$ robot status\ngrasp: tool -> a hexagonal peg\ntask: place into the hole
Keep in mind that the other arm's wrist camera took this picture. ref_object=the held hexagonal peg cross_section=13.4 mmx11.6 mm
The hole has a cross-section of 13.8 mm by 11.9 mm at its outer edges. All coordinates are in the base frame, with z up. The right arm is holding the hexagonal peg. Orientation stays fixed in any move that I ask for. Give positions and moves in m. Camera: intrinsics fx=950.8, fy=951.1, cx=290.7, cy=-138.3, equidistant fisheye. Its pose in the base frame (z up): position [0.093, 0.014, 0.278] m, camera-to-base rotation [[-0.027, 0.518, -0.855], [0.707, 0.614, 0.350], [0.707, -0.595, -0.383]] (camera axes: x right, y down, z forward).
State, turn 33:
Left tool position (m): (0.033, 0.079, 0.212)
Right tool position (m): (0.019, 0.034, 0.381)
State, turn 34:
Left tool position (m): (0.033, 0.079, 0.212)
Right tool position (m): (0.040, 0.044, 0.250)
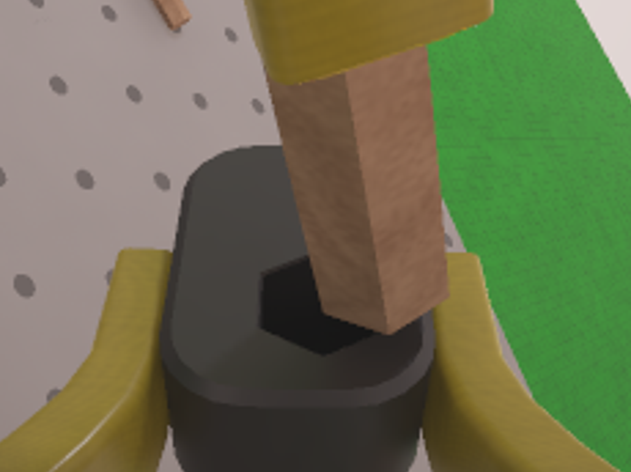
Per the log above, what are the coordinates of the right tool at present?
(0.040, 0.044, 0.250)
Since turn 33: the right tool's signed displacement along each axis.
(0.021, 0.010, -0.131)
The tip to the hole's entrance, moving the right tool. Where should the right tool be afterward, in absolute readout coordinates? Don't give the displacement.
(0.041, 0.042, 0.244)
